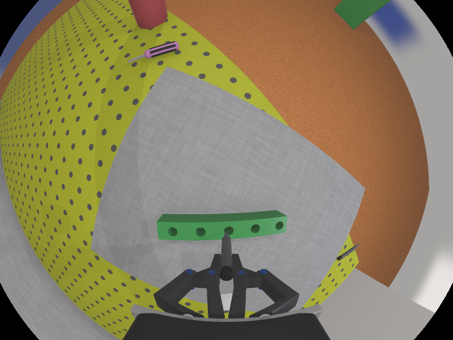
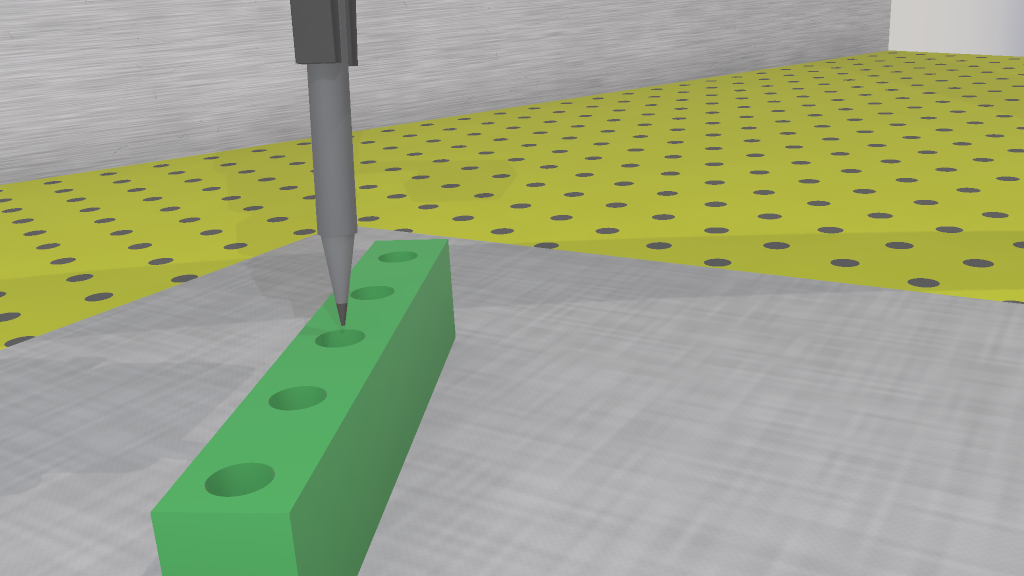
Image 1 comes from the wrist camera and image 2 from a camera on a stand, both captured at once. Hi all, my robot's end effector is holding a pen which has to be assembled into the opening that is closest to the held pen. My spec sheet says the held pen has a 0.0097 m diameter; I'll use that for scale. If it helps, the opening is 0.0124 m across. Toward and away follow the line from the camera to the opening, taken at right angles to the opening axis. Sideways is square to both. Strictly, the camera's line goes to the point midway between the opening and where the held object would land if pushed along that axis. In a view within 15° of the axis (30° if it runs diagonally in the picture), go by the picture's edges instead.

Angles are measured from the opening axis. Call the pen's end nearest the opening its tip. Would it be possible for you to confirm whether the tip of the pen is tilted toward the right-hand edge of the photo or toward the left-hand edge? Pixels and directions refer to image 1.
It is tilted toward the right-hand edge.
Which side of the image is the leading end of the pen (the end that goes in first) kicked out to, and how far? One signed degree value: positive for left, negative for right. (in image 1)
-8°
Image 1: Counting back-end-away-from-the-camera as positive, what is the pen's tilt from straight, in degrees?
-3 degrees
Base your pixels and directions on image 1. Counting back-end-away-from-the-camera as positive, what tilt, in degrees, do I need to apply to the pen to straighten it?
3 degrees
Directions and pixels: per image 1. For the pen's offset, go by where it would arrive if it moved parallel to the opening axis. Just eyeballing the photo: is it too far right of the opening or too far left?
It's too far left.
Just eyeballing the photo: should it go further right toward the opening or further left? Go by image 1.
It should go further right.
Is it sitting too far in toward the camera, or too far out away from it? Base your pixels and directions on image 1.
Too far in toward the camera
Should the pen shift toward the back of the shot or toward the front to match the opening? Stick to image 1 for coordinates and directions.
Toward the back
